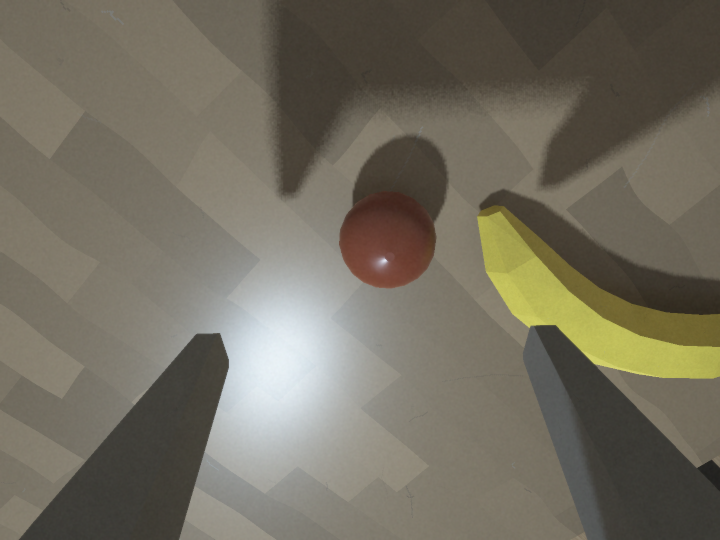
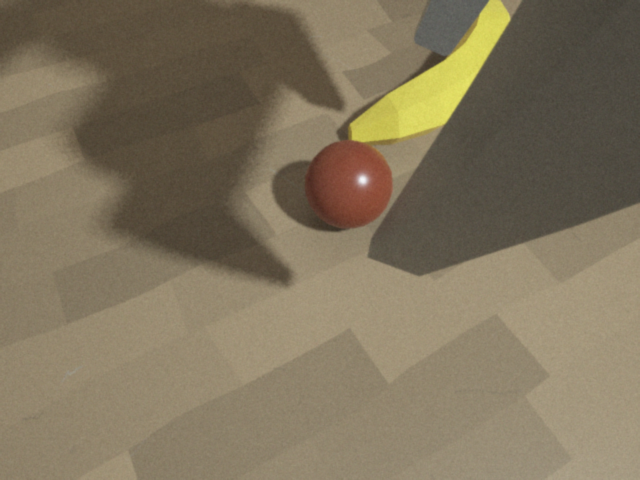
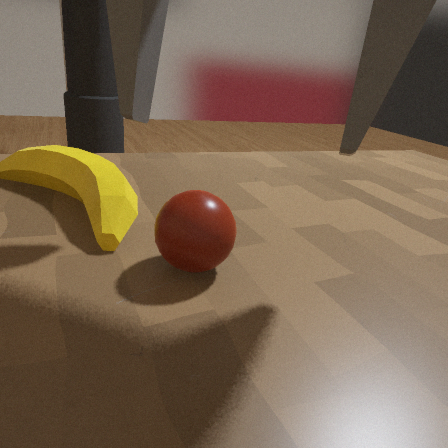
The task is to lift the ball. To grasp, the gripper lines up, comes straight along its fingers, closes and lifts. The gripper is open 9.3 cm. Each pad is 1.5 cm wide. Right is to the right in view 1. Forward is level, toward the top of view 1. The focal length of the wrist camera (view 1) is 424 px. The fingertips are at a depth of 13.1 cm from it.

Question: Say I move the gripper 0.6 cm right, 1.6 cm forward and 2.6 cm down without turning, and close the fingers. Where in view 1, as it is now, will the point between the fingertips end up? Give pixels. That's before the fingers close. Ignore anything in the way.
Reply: [391, 265]

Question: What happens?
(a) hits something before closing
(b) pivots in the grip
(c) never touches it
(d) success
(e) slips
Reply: e

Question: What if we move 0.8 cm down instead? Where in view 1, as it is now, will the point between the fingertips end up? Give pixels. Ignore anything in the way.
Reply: [373, 329]

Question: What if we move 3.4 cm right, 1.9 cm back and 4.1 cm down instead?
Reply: [455, 330]

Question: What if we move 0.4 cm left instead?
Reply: [362, 343]

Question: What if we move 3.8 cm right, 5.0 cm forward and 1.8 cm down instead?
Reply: [500, 170]
